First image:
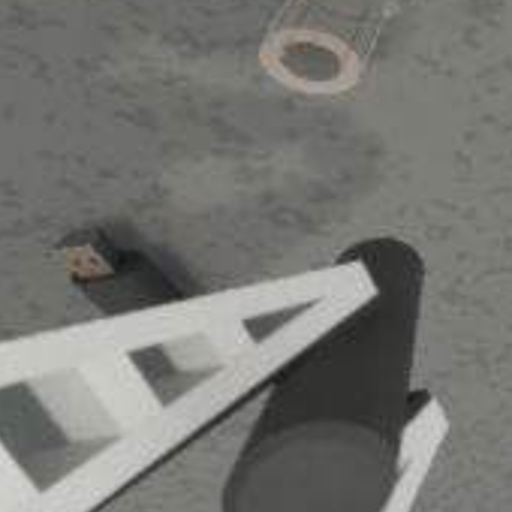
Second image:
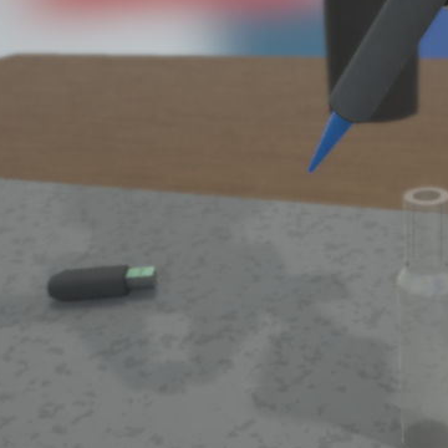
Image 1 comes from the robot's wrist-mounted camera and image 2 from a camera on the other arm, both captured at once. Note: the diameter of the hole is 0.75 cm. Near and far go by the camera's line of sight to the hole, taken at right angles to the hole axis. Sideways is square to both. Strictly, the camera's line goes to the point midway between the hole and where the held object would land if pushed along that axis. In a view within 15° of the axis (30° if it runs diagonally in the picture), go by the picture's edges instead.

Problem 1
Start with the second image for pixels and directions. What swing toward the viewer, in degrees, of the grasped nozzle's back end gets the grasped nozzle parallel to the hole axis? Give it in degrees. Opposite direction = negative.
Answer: -14
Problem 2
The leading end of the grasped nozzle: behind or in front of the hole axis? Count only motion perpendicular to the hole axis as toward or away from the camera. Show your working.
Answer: The second image: tip at (309, 171), hole at (426, 195)
The first image: tip at (389, 238), hole at (311, 62)
Let g be the gap along the axis, d the offset away from the second image's camera, and s the offset to the right in the second image
s ≈ -30.0 mm
In the second image it looks 6.5 mm out along the axis: 0.92 g + 0.38 d + 0.03 s = 6.5
In the first image it looks 19.8 mm across the axis (right is positive): -0.85 d - 0.52 s = 19.8
Solving: g = 10.1 mm, d = -4.9 mm
Answer: In front
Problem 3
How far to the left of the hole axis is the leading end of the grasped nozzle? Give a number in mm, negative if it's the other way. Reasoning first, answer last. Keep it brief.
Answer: Tip at (309, 171), hole at (426, 195)
Gap along the axis ≈ 10.1 mm
Pushed straight in, it lands at (312, 207)
Its miss has a component of 114.5 px to the left
Scale that way ≈ 3.81 px/mm
Offset = 114.5 / 3.81 = 30.1 mm
Answer: 30.1
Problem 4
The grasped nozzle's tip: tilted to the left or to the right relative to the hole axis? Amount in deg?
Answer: 32° left
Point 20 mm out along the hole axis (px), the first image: (268, 149)
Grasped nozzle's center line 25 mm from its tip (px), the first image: (376, 282)
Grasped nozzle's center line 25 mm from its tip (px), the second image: (358, 94)
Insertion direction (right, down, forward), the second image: [0.05, 0.92, 0.38]
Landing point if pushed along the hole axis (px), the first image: (402, 197)
